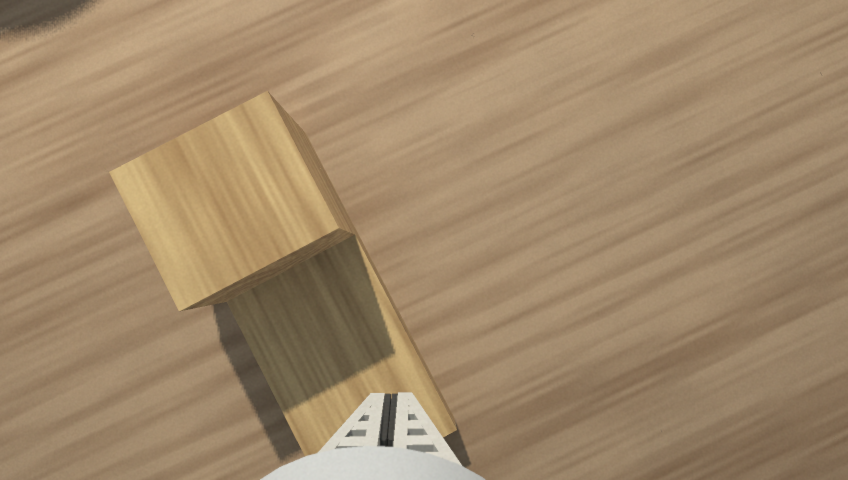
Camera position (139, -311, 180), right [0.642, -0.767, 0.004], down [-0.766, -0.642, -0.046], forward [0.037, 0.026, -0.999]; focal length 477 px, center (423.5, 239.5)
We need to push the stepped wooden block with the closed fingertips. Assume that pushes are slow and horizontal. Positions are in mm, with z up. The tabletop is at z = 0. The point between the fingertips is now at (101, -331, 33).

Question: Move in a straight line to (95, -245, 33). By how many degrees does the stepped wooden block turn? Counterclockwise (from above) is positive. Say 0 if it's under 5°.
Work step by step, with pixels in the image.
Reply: The push goes from (391, 398) to (165, 233).
In the image, it goes mostly left.
The center of mass is at (283, 261). Projected to the push's height, it's at (268, 261).
The push's line passes below the center of mass.
Pushing left, below the center of mass, turns it clockwise.
Answer: -28

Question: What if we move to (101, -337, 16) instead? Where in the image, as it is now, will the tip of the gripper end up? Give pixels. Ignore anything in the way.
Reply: (409, 396)
